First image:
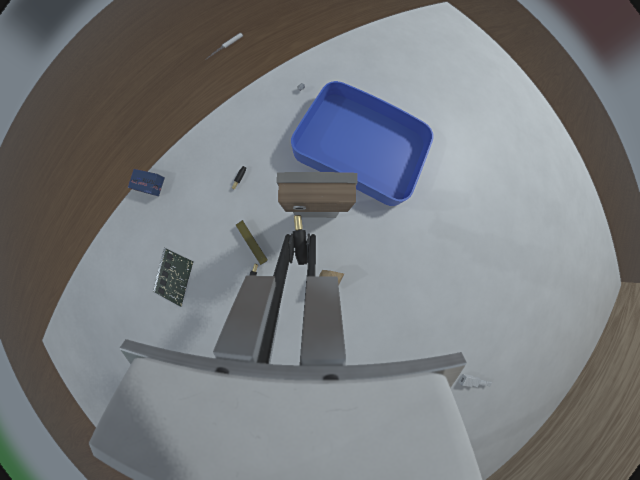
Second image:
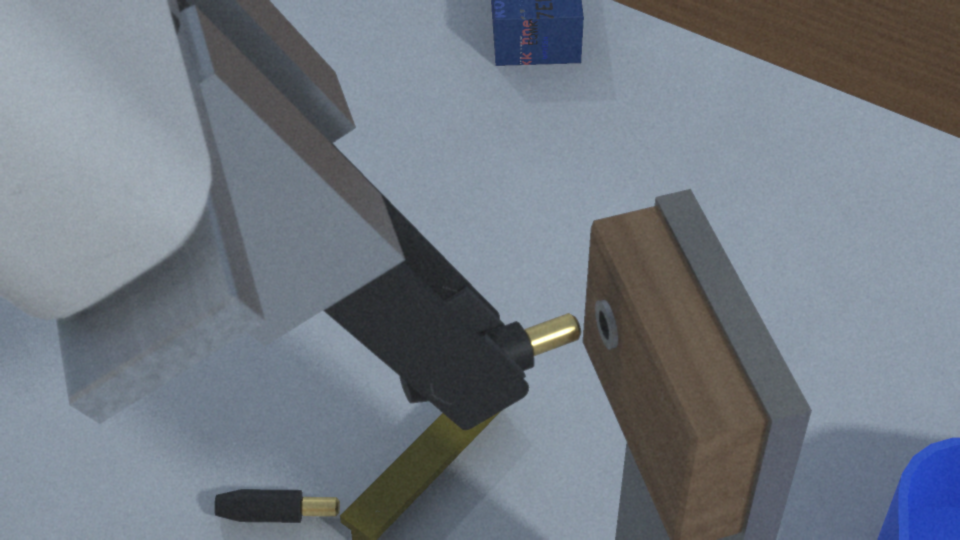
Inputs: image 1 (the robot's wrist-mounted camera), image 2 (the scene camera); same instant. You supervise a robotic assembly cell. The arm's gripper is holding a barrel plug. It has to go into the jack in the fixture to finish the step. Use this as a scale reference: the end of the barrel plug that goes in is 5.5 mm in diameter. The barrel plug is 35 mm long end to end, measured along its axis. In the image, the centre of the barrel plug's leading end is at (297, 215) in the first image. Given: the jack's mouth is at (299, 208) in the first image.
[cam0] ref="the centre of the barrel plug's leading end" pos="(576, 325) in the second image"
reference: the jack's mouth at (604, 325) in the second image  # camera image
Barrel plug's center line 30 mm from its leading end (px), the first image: (301, 257)
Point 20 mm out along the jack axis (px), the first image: (299, 236)
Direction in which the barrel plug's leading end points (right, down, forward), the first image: [-0.11, -0.99, 0.03]
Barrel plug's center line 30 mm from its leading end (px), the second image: (431, 378)
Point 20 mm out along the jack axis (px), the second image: (503, 350)
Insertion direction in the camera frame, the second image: [0.96, -0.23, 0.18]
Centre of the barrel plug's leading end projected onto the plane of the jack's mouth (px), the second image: (601, 319)
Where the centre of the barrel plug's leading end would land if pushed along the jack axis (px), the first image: (297, 208)
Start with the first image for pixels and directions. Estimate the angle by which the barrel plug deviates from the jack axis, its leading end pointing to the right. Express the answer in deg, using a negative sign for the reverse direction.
-7
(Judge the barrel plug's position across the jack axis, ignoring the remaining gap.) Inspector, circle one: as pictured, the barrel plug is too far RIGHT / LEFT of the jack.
Left
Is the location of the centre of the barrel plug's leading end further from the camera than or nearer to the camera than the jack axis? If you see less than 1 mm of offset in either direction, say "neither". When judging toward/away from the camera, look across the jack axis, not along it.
neither
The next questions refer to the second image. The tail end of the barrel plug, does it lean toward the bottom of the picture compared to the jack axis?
Yes
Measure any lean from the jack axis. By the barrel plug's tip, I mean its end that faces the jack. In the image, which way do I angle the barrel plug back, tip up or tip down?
Tip down
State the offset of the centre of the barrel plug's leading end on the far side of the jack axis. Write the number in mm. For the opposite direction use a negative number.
0.7
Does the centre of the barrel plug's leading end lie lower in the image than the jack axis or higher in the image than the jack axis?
Higher
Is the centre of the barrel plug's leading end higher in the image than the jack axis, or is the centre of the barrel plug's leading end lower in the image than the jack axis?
Higher
